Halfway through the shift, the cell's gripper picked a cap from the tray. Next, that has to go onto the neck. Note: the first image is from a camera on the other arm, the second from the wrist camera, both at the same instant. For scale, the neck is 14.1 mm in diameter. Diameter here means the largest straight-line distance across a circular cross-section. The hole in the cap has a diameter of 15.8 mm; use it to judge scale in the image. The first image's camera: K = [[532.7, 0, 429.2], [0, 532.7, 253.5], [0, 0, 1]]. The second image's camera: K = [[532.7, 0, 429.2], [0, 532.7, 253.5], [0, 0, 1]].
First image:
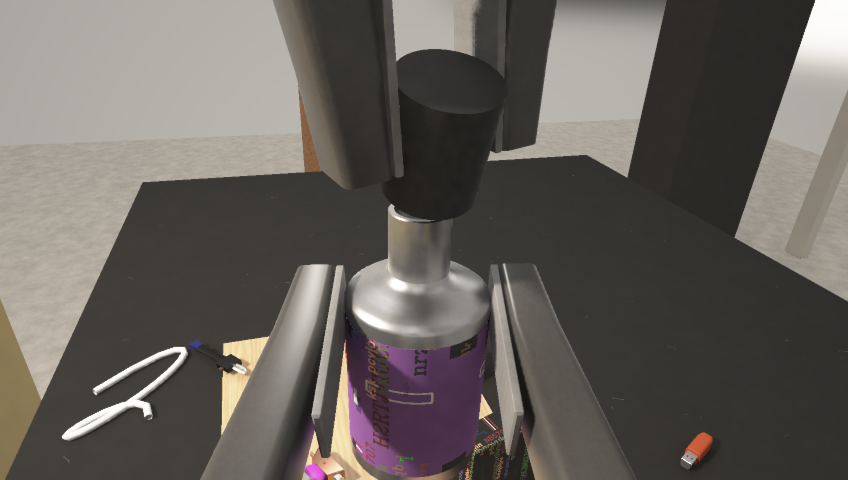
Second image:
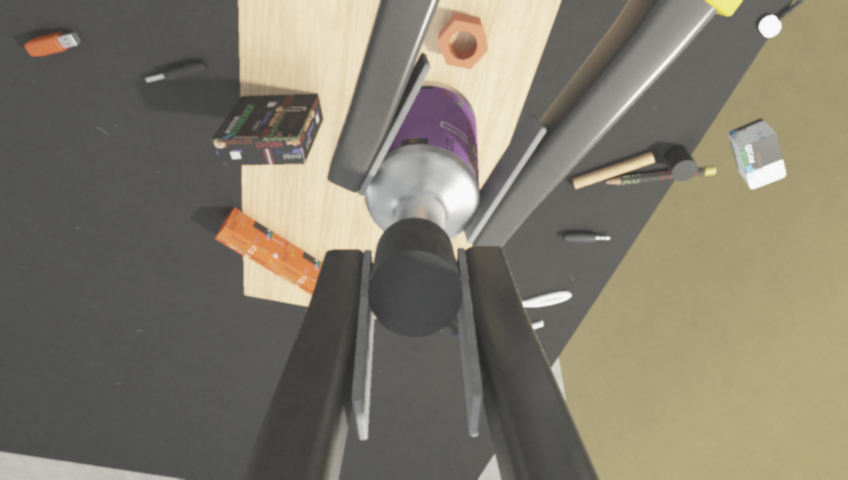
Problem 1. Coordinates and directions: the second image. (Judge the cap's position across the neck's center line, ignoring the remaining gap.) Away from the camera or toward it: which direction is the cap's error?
Toward the camera.
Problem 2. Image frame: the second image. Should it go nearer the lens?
No
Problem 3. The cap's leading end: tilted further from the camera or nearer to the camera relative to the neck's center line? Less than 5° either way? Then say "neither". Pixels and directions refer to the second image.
Further
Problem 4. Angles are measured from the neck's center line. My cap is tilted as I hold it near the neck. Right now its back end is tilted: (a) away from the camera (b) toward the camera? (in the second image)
b
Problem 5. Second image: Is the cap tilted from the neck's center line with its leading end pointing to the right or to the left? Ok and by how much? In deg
3° left
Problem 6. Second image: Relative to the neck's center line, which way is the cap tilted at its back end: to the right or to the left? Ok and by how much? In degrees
3° right
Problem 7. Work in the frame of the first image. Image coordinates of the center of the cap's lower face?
(429, 186)
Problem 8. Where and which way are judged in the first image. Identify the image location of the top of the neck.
(420, 208)
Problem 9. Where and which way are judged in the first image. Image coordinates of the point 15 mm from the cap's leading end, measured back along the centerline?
(441, 126)
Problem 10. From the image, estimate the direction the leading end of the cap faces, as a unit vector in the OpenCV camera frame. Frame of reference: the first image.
[-0.15, 0.65, 0.74]
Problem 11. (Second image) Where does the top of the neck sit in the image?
(416, 248)
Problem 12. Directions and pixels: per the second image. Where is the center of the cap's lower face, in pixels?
(414, 254)
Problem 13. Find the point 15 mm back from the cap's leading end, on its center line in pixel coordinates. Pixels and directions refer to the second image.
(415, 277)
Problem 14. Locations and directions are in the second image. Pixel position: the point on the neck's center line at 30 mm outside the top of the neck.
(408, 335)
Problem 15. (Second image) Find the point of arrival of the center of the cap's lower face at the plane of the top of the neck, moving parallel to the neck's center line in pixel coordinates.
(416, 239)
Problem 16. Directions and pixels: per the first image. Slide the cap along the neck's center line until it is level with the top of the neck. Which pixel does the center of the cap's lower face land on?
(428, 213)
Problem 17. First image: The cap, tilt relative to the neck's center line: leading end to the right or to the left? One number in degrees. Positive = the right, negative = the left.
-7
